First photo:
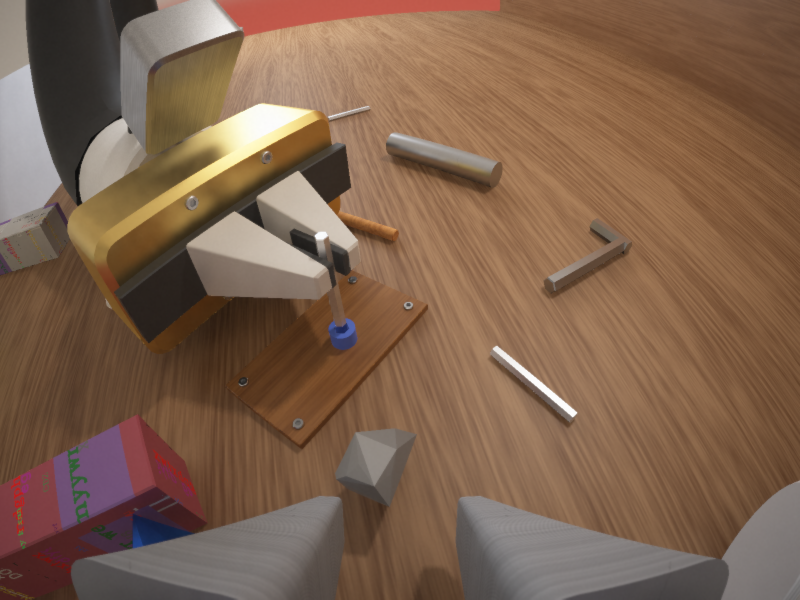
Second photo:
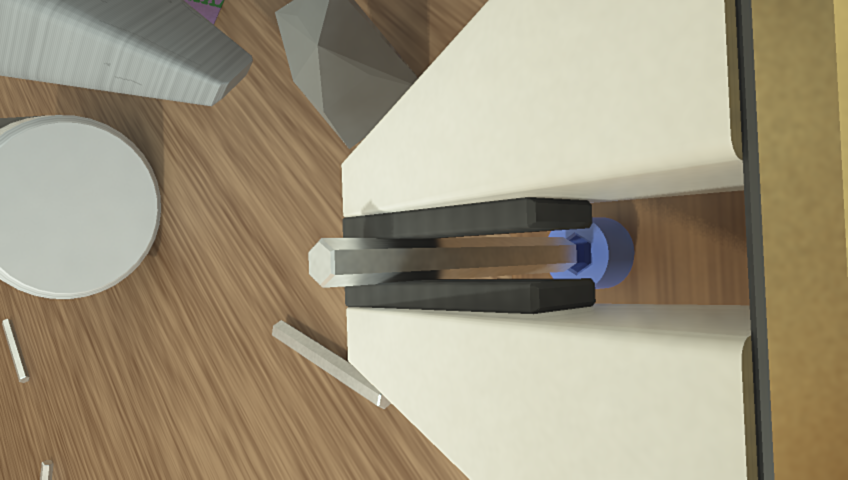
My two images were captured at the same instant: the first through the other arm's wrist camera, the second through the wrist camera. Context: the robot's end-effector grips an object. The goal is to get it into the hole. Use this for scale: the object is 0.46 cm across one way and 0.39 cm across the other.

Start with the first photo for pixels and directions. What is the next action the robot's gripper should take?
It's lined up and straight, so push it straight in.
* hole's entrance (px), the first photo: [341, 328]
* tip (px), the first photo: [340, 323]
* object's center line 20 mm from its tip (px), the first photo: [331, 282]
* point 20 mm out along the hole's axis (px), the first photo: [332, 288]
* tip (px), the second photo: [564, 254]
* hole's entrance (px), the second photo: [575, 253]
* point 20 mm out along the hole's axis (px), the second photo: [475, 257]
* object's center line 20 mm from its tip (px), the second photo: [459, 258]
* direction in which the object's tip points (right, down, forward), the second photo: [0.73, -0.01, 0.69]
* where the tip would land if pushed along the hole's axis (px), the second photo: [576, 253]
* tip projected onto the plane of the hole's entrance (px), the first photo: [341, 327]
